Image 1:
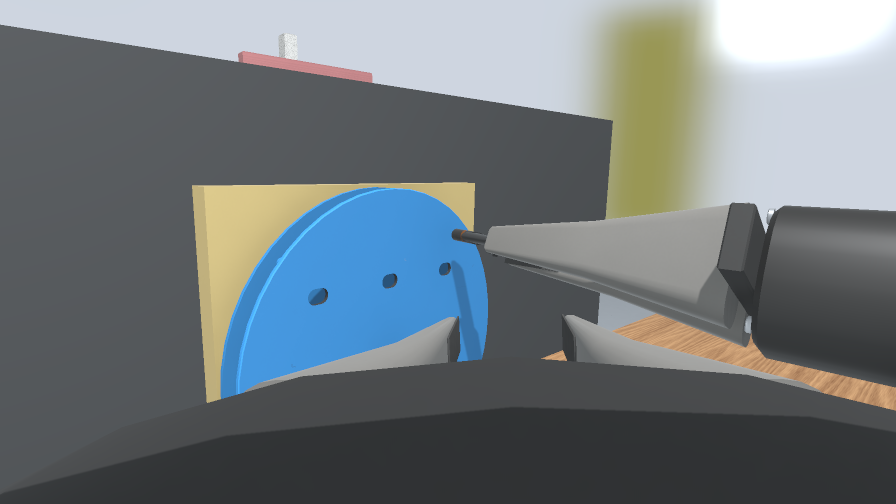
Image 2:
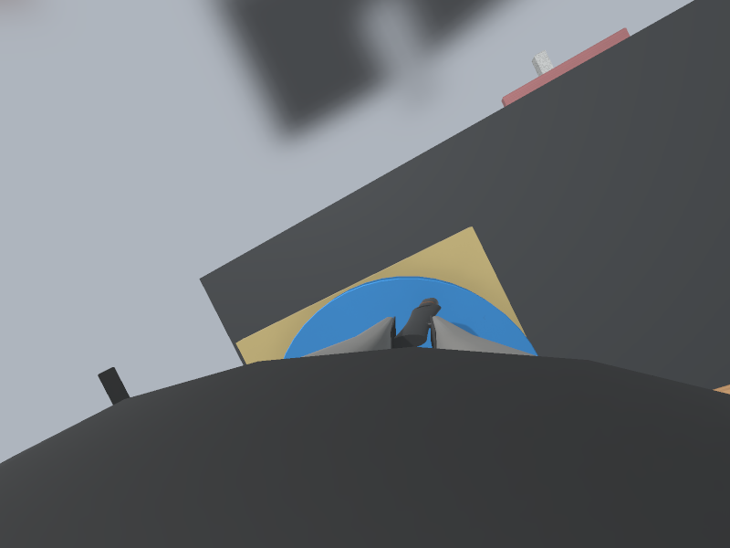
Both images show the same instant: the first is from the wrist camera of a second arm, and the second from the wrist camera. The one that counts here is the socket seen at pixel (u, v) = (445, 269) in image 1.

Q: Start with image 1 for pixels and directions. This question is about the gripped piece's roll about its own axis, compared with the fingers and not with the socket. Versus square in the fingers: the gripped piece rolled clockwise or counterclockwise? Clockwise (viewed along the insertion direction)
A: counterclockwise
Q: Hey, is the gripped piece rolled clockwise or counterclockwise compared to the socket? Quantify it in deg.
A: 12° clockwise
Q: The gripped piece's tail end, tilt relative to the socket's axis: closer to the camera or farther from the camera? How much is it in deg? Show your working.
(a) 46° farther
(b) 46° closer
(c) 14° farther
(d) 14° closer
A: Tip at (458, 234)
20 mm back along its center line: (482, 239)
If it were straight, that would be at (489, 238)
The difference has a component of 5.5 px closer to the camera
At about 1.18 px/mm, that's 5.5 / 1.18 = 4.7 mm
Its tail end leans asin(4.7 / 20) = 14° that way, so its tip points farther from the camera
Answer: d
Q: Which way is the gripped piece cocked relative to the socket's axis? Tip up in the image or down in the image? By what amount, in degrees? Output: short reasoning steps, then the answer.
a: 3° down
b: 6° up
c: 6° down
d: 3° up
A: Tip at (458, 234)
20 mm back along its center line: (482, 239)
If it were straight, that would be at (489, 238)
The difference has a component of 1.8 px down in the image
At about 2.03 px/mm, that's 1.8 / 2.03 = 0.9 mm
Its tail end leans asin(0.9 / 20) = 3° that way, so its tip points up in the image
Answer: d
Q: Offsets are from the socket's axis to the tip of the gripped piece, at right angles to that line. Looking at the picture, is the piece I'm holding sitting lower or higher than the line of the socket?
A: higher
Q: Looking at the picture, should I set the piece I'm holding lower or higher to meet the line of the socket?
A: lower
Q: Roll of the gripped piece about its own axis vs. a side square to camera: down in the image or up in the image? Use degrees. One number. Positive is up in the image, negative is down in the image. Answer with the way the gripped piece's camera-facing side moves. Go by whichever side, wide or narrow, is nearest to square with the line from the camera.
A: 0
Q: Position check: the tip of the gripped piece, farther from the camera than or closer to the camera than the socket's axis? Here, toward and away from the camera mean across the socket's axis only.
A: closer
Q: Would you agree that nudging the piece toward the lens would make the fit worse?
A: Yes
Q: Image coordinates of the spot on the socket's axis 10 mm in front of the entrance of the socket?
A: (459, 271)
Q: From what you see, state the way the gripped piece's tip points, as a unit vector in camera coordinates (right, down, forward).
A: [-0.59, -0.14, 0.80]
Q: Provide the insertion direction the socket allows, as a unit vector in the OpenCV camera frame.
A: [-0.76, -0.12, 0.63]
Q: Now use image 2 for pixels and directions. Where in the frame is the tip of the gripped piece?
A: (429, 303)
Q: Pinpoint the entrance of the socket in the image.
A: (440, 334)
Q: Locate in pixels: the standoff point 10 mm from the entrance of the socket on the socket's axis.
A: (442, 339)
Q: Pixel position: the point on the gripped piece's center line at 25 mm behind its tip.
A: (421, 317)
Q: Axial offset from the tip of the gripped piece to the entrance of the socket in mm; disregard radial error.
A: 6.6 mm
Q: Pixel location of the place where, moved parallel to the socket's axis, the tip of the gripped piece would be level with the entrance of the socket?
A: (429, 301)
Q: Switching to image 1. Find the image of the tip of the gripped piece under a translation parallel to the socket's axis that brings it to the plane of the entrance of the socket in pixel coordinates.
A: (448, 233)
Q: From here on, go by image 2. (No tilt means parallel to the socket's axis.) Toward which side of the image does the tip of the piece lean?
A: Right
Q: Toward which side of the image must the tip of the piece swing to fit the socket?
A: Left
